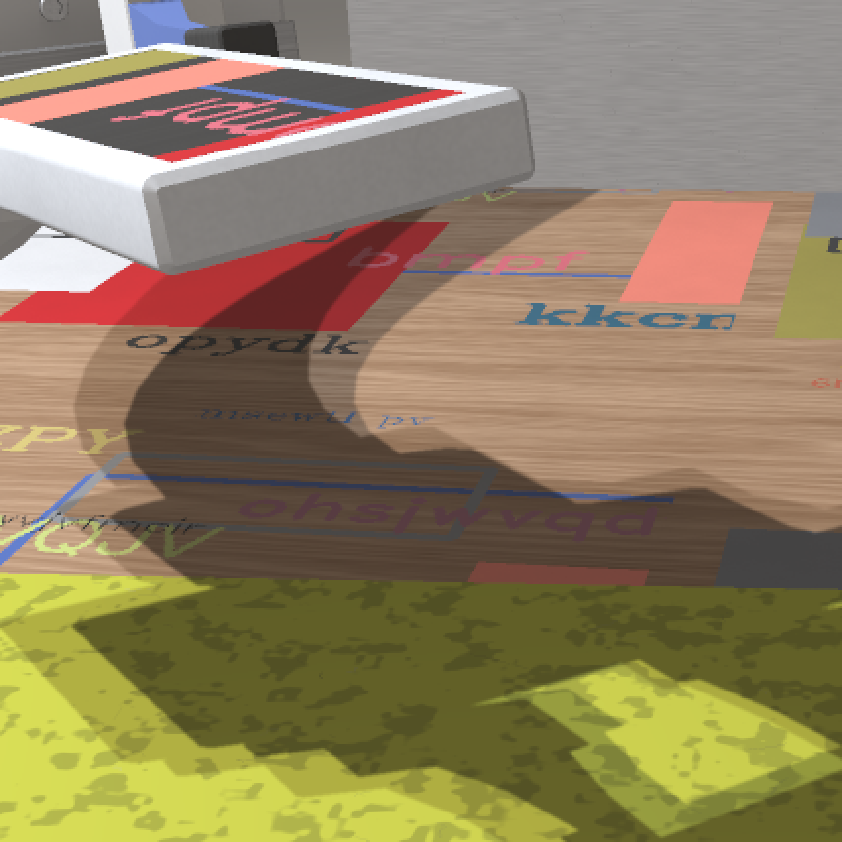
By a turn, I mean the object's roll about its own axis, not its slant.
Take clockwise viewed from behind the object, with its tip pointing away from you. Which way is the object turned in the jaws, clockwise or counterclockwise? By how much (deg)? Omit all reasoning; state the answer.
clockwise, 4 degrees

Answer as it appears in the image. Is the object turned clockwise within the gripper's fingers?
no

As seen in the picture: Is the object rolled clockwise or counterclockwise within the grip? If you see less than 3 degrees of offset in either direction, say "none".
counterclockwise
